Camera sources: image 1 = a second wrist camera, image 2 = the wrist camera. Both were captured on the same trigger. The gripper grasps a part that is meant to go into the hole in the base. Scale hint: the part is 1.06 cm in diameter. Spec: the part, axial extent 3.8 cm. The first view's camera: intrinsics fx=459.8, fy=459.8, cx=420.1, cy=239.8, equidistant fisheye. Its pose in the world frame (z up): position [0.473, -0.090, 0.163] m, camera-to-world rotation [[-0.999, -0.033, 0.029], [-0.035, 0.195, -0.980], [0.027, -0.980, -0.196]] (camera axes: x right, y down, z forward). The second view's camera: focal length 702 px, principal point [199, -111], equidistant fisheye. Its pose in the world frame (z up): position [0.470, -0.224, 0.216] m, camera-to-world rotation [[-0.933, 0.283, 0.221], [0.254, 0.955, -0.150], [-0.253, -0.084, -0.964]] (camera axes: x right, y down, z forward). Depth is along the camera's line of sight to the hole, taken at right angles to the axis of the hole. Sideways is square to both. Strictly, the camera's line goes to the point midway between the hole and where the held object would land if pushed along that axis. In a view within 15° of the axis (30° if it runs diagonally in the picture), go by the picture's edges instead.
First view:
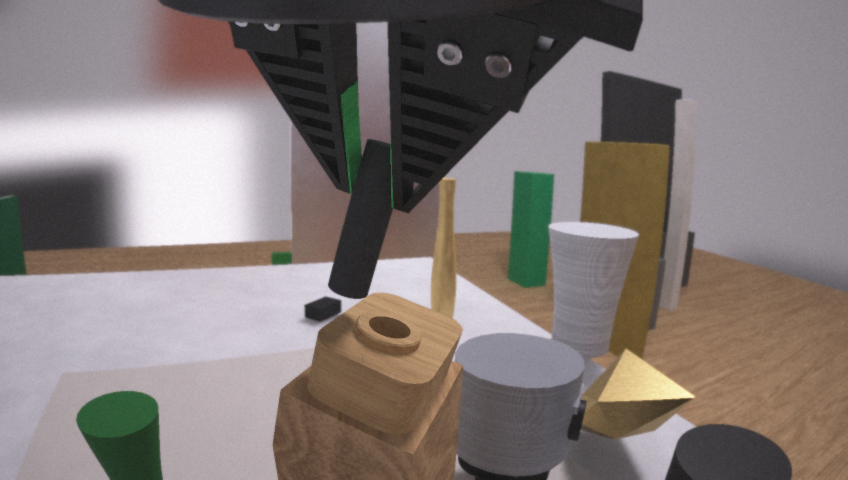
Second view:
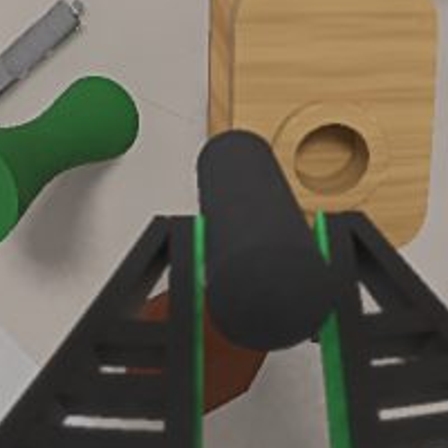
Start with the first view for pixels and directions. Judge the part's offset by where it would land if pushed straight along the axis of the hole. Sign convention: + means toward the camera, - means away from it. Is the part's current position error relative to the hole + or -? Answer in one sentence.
The error is -.
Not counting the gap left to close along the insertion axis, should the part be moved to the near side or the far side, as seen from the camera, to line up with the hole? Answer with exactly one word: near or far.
near
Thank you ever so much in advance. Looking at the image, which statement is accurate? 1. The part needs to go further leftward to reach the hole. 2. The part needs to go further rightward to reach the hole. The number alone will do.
2
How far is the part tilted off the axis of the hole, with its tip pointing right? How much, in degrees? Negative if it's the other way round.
-1
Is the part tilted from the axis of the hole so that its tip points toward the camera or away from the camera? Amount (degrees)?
0°
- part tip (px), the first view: [347, 289]
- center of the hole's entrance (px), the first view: [389, 327]
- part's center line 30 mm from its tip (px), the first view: [379, 176]
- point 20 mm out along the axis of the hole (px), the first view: [410, 254]
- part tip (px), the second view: [236, 167]
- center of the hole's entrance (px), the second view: [331, 160]
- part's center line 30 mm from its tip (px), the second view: [261, 260]
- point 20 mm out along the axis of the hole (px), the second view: [364, 210]
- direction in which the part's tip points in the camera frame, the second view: [-0.02, 0.10, 0.99]
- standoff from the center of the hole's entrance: 5 mm
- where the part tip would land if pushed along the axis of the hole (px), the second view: [234, 156]
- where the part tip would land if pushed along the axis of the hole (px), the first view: [343, 305]
